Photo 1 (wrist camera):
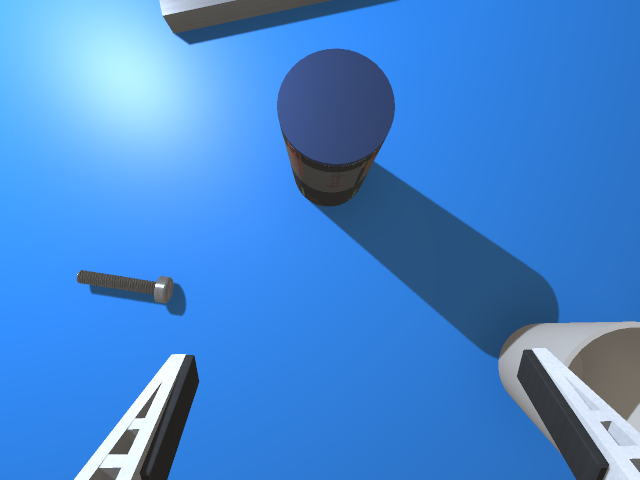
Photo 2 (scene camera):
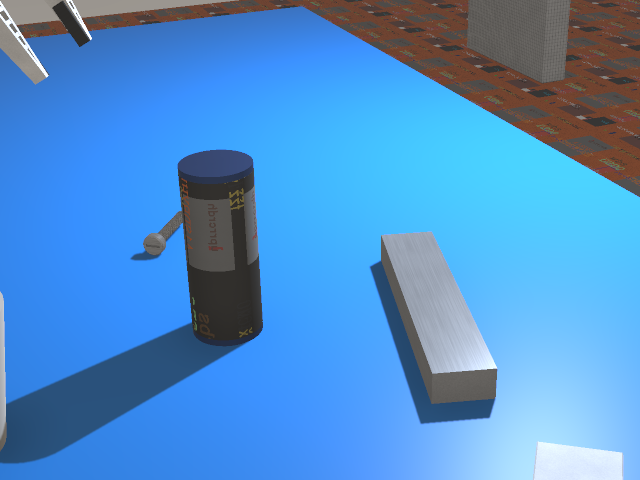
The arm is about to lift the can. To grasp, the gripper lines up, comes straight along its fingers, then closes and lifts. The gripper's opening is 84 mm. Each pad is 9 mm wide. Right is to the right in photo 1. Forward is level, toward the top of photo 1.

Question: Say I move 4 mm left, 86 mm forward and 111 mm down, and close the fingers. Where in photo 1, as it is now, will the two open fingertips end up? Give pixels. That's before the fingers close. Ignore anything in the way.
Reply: [251, 154] and [408, 152]

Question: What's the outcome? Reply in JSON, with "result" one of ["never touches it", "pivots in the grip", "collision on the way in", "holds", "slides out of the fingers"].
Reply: {"result": "holds"}

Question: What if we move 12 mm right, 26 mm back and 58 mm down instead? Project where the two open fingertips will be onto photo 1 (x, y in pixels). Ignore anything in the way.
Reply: [268, 401] and [482, 397]

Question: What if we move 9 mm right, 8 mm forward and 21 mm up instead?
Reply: [209, 354] and [604, 348]

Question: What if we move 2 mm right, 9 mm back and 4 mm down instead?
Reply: [208, 397] and [521, 392]

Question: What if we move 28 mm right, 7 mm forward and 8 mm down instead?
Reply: [307, 334] and [604, 329]

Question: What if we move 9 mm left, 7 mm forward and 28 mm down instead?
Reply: [194, 327] and [451, 323]

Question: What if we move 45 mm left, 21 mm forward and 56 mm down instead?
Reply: [122, 280] and [336, 277]

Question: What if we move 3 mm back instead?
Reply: [197, 380] and [519, 374]

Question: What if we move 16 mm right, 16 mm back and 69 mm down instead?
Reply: [281, 366] and [481, 363]
